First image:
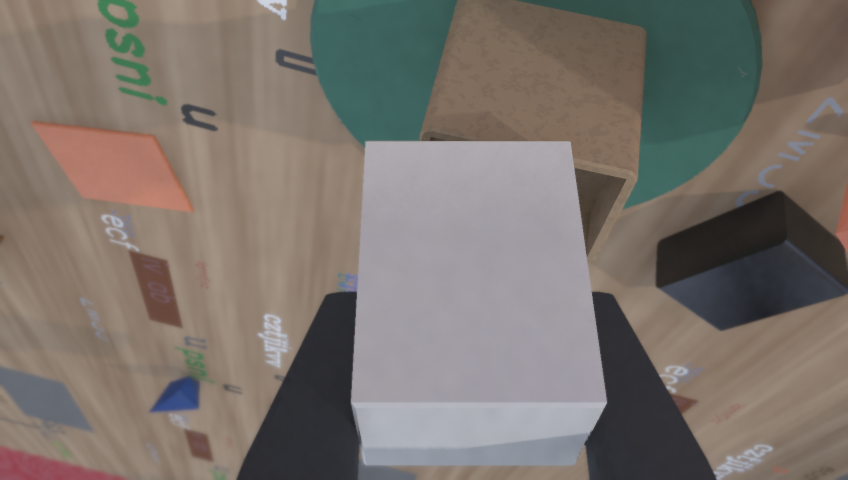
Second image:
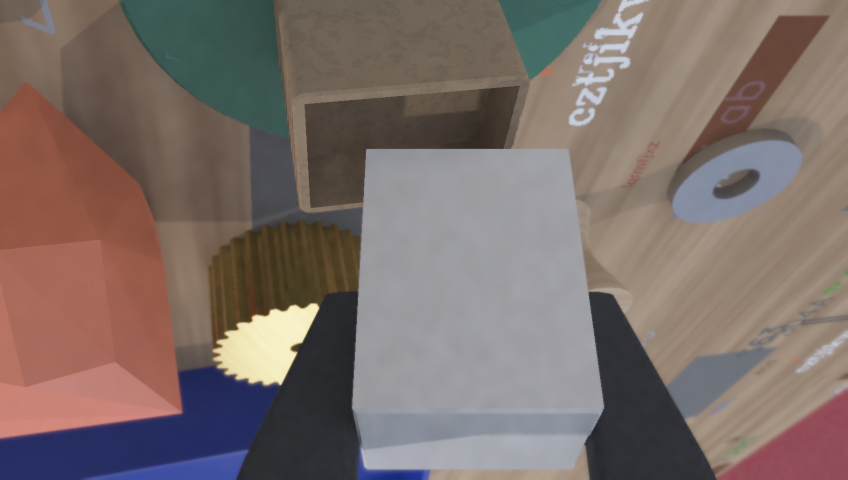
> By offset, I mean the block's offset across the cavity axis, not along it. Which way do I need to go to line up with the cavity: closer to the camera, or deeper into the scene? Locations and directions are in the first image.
Deeper into the scene.
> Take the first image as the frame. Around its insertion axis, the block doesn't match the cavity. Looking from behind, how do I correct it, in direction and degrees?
Clockwise by 5°
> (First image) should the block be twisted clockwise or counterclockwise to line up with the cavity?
clockwise
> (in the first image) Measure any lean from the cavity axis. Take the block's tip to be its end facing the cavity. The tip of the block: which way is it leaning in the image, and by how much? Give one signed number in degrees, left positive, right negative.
12°
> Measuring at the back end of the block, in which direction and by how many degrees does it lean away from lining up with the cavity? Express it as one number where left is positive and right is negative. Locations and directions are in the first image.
-12°
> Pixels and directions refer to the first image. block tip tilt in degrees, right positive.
-12
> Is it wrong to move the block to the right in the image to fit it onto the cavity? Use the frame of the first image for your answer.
No
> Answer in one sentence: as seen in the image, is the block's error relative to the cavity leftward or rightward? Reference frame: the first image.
Its error is leftward.
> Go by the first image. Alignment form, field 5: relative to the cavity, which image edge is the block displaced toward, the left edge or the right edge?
Left edge
